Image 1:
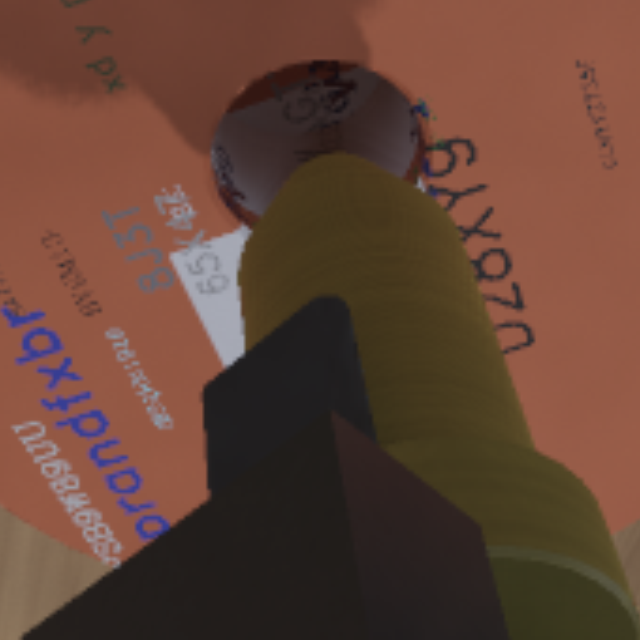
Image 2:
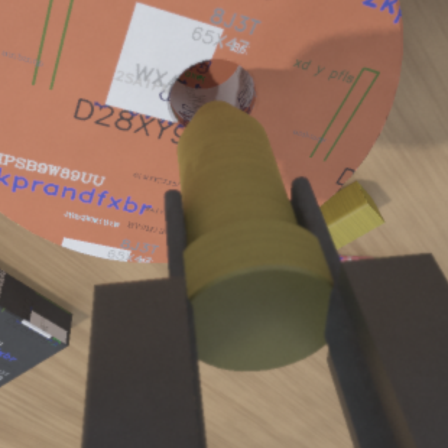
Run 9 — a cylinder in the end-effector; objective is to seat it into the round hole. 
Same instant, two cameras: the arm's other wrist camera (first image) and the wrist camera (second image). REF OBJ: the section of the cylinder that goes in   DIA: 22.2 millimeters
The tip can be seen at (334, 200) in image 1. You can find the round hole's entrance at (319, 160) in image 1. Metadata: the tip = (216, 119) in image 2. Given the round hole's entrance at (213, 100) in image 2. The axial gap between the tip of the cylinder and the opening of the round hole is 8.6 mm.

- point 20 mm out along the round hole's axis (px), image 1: (342, 264)
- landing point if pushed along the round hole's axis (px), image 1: (325, 158)
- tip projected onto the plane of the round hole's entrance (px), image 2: (212, 102)
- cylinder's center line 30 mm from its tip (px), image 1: (377, 382)

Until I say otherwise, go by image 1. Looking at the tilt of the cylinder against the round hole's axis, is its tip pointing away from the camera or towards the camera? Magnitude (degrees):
0 degrees
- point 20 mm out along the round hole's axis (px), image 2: (222, 141)
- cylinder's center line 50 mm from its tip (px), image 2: (247, 263)
